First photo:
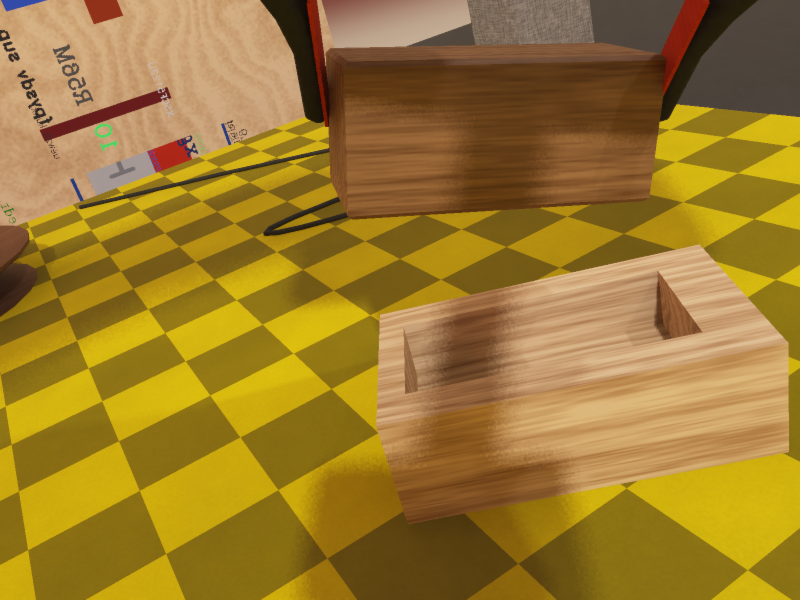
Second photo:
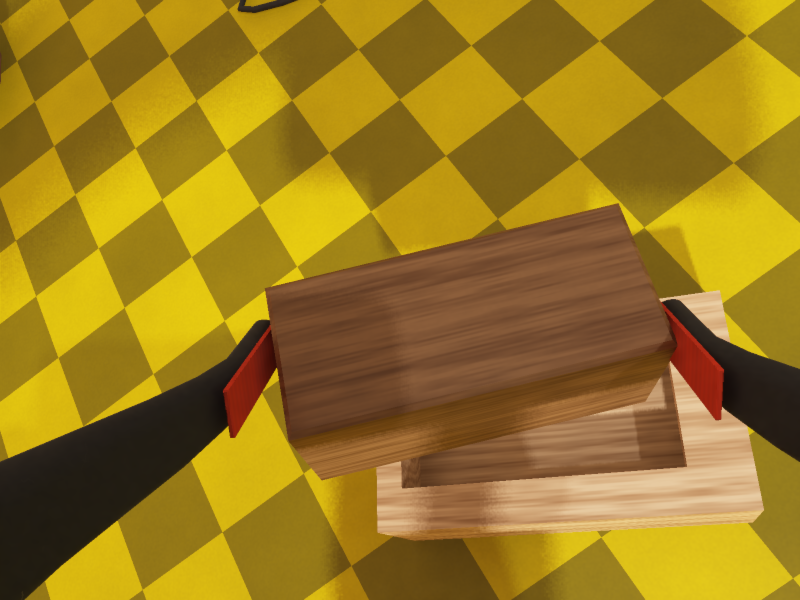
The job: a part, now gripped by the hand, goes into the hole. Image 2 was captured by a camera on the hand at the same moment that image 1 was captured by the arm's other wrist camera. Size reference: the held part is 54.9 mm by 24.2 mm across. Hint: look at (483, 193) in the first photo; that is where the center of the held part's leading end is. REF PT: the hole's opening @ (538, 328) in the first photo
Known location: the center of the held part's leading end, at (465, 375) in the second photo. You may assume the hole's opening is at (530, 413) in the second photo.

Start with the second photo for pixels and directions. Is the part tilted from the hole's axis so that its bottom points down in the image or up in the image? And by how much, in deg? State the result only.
4° down
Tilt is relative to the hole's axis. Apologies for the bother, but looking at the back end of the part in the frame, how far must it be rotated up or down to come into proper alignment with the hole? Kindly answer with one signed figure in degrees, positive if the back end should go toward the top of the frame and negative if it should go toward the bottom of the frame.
-4°
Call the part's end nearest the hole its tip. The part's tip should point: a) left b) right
b
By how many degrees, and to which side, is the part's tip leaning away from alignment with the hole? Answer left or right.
14 degrees, left
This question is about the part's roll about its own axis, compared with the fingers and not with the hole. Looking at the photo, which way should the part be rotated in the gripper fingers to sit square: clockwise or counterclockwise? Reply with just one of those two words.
clockwise
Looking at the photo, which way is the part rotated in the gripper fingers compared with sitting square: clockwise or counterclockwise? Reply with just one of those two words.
counterclockwise
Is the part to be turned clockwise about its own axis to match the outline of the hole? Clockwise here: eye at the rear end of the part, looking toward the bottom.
Yes
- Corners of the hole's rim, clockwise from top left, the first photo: (403, 326), (658, 270), (702, 332), (405, 394)
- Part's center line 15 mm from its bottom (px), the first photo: (486, 112)
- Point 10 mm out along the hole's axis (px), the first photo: (531, 287)
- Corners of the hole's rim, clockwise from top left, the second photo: (398, 368), (665, 334), (687, 466), (401, 488)
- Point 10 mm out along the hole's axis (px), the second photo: (521, 402)
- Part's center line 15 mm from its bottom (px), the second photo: (463, 342)
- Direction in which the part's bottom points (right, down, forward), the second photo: [0.10, 0.44, 0.89]
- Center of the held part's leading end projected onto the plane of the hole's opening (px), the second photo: (503, 415)
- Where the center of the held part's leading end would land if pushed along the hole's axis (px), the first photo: (512, 334)
